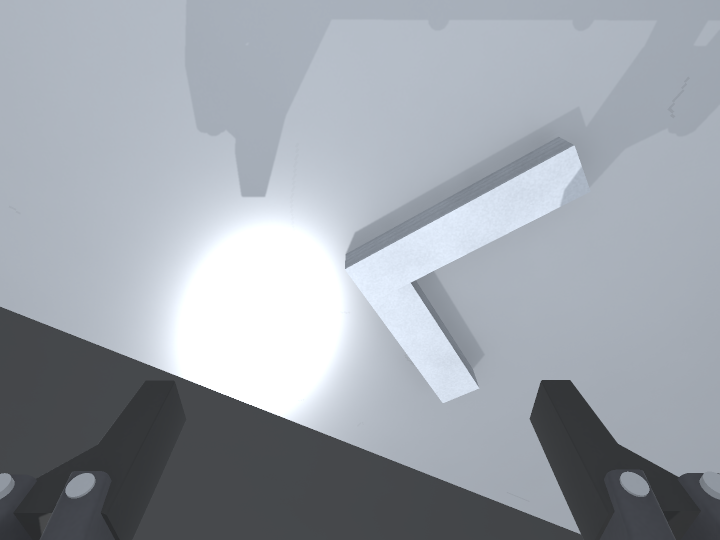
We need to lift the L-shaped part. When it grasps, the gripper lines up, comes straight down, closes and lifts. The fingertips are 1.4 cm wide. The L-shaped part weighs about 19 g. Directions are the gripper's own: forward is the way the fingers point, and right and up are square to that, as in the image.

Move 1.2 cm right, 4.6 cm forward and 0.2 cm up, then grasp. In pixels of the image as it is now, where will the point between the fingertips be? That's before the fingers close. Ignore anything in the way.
(392, 293)

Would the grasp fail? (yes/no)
no

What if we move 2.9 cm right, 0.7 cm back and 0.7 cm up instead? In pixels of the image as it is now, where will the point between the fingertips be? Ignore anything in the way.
(485, 400)

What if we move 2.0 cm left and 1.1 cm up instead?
(275, 369)

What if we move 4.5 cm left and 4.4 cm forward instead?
(225, 302)

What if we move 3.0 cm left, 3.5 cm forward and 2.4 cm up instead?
(255, 253)
